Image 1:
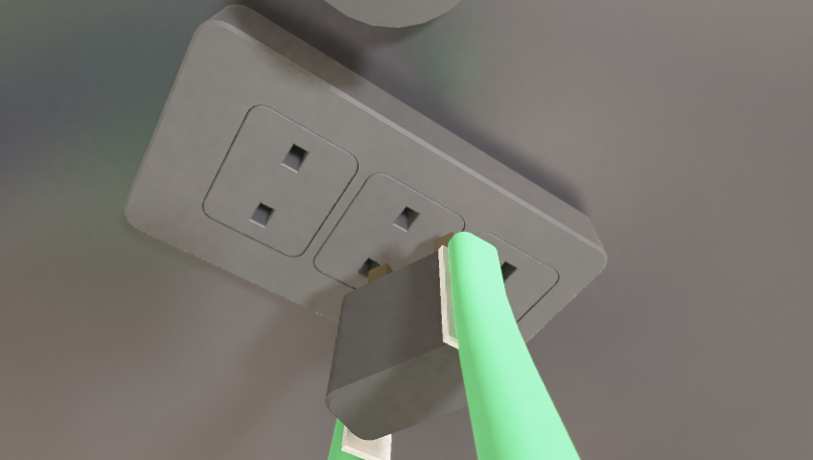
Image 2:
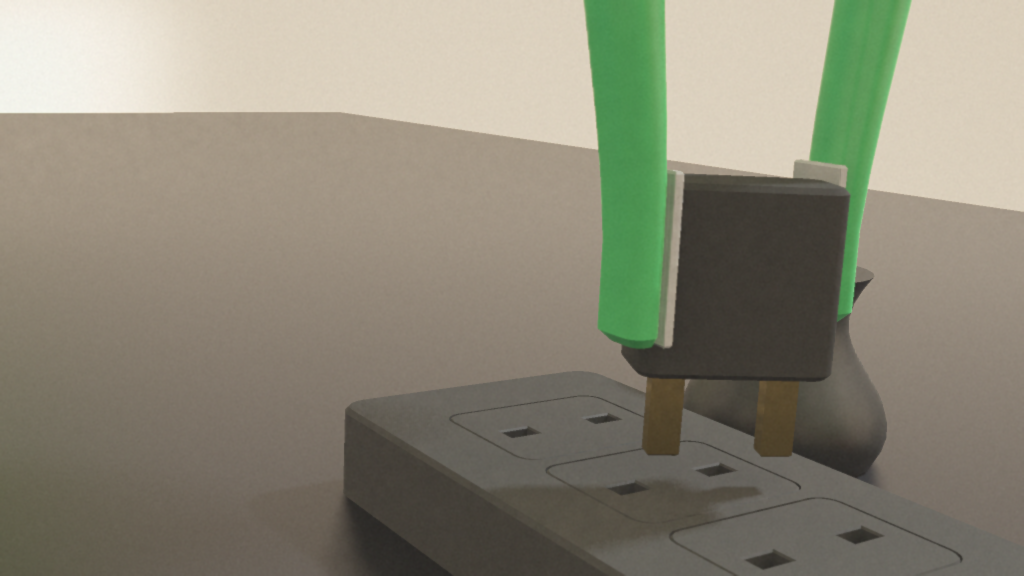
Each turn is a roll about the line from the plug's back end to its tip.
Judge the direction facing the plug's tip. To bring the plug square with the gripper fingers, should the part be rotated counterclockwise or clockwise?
Clockwise

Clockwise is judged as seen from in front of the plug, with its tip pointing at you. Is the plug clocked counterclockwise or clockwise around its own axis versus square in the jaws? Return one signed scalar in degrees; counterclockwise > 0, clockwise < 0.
27

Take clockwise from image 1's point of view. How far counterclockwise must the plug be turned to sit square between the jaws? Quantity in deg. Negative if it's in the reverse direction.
27

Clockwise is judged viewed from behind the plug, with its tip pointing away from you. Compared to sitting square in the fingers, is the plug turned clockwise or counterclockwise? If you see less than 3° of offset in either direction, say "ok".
Clockwise
